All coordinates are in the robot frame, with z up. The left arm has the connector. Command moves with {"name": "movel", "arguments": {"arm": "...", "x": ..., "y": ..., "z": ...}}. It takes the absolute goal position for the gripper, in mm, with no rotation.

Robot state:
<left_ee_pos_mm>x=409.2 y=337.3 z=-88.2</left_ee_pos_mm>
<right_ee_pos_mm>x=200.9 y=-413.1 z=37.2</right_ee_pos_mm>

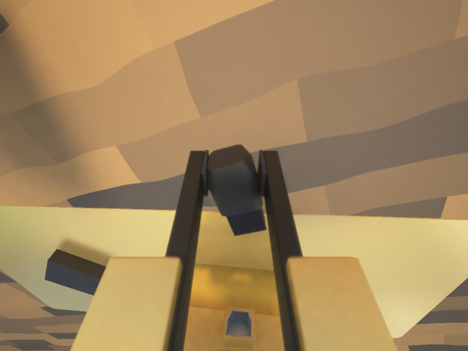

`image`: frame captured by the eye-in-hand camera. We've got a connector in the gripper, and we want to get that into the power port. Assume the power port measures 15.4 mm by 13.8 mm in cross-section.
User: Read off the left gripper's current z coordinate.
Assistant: -88.2 mm
